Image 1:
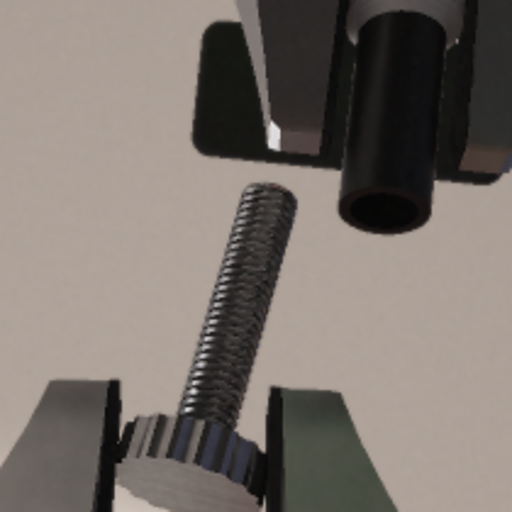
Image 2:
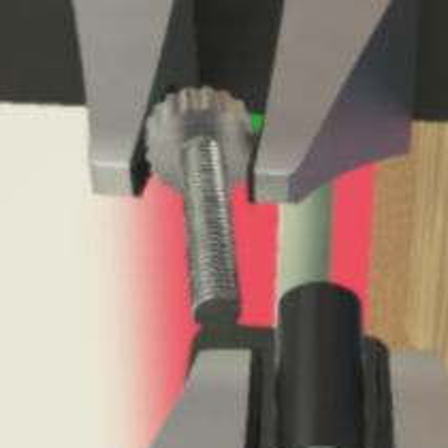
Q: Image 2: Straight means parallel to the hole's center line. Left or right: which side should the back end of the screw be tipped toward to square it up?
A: Right

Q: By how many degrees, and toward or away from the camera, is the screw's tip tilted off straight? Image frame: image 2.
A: 4 degrees, toward the camera.

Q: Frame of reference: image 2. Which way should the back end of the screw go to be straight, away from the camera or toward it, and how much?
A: Toward the camera, 4 degrees.

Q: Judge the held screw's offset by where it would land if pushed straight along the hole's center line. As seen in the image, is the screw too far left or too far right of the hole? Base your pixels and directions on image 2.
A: Too far left

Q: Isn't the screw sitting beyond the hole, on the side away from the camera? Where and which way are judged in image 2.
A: Yes

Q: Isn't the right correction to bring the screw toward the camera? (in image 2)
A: Yes
